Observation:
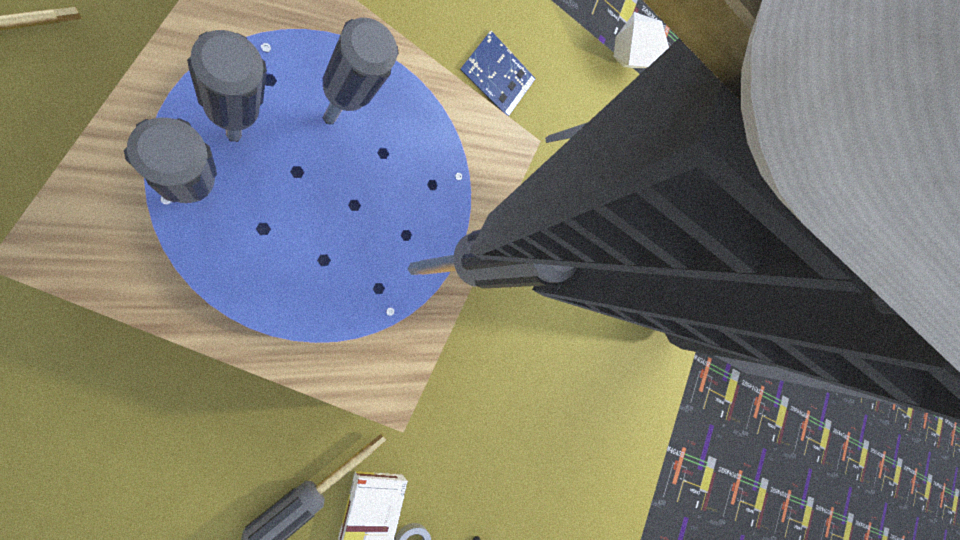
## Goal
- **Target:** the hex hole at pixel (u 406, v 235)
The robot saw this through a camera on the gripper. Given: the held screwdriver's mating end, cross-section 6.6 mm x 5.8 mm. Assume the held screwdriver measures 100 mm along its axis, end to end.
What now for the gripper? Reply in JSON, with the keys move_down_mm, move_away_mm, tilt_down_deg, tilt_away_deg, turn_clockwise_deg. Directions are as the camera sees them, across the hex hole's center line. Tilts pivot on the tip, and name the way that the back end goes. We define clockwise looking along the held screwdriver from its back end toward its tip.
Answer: {"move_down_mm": -17.3, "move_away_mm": 12.6, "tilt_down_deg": 3, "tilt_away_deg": -7, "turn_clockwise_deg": 0}
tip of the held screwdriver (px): [413, 268]
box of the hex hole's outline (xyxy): [400, 229, 412, 240]
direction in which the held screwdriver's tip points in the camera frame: [-0.54, 0.08, 0.84]
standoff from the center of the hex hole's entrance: 43.3 mm
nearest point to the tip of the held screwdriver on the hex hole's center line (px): [434, 229]
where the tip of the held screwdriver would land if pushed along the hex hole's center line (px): [388, 268]
